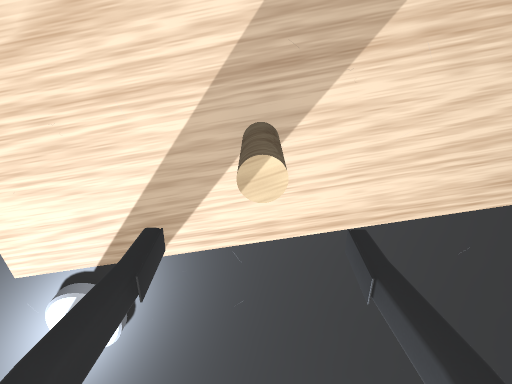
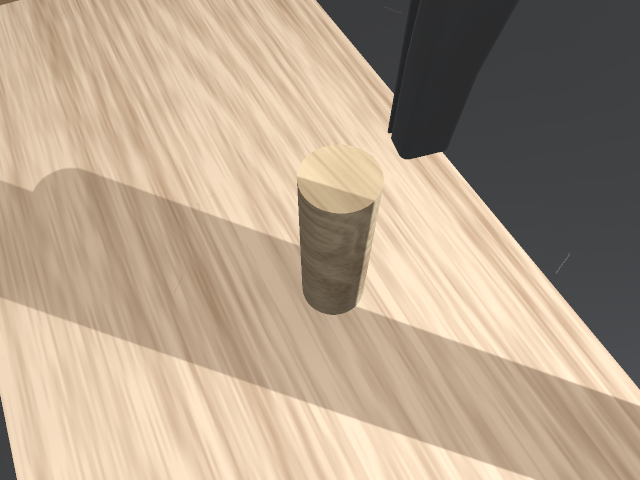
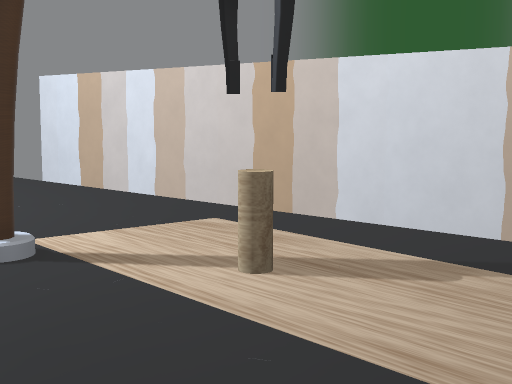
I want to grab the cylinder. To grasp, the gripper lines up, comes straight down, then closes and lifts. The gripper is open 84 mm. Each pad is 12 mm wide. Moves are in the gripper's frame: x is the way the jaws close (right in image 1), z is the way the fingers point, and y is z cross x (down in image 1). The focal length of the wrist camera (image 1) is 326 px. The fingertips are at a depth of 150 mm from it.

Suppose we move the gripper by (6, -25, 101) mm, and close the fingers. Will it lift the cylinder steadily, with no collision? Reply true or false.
false

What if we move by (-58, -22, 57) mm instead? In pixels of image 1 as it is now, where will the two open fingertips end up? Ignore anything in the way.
(86, 154) and (228, 155)
